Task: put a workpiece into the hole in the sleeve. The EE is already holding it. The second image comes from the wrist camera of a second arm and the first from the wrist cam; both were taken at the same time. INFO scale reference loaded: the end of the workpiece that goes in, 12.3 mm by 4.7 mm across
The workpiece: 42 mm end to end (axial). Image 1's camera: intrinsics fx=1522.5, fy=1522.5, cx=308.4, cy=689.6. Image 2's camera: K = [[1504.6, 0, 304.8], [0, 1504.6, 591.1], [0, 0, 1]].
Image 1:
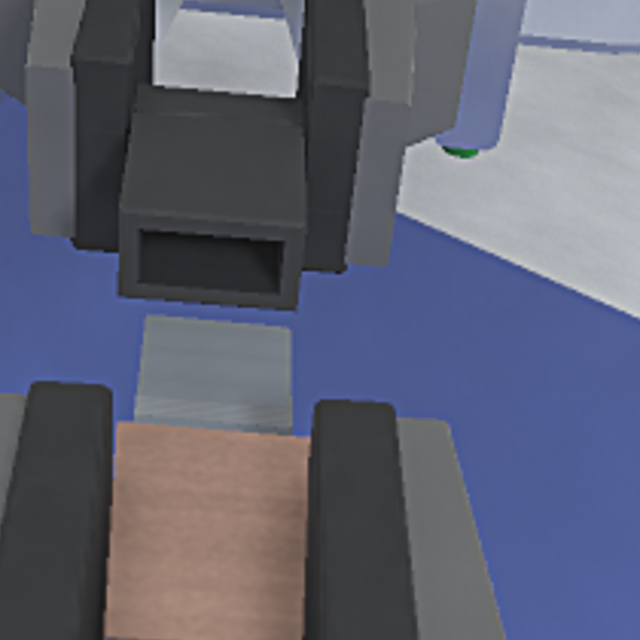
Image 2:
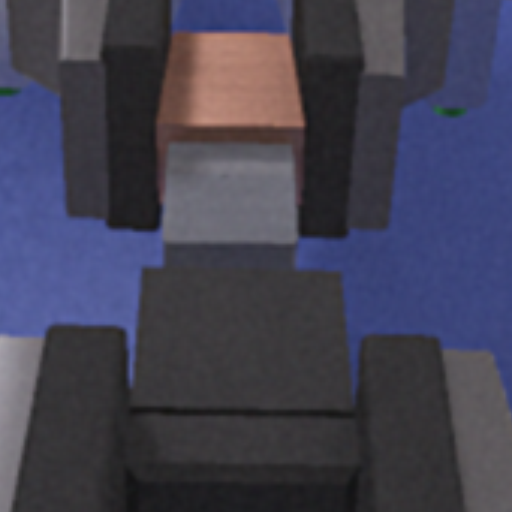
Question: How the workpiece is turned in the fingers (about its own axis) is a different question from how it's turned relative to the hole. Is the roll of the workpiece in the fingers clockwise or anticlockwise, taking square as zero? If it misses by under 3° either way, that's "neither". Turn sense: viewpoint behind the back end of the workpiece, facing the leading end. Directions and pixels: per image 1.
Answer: neither
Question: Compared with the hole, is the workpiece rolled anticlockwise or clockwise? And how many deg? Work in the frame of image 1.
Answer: 1° clockwise
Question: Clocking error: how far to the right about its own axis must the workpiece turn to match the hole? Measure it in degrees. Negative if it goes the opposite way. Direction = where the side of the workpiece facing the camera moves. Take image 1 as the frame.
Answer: -1
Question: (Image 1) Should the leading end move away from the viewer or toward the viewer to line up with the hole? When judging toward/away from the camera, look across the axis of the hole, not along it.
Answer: Toward
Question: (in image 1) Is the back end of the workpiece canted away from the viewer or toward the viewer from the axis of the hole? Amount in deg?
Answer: 0°
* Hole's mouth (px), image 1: [210, 262]
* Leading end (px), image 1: [216, 343]
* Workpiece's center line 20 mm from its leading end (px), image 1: [209, 483]
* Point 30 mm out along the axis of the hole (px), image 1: [198, 458]
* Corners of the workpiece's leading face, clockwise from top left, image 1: [149, 314], [286, 327], [281, 372], [147, 359]
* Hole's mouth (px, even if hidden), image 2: [240, 311]
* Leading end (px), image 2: [229, 264]
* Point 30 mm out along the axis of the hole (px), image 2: [240, 147]
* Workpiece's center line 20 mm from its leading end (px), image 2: [230, 160]
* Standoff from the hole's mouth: 11 mm
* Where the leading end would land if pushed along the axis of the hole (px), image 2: [229, 329]
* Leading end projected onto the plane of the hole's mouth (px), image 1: [219, 281]
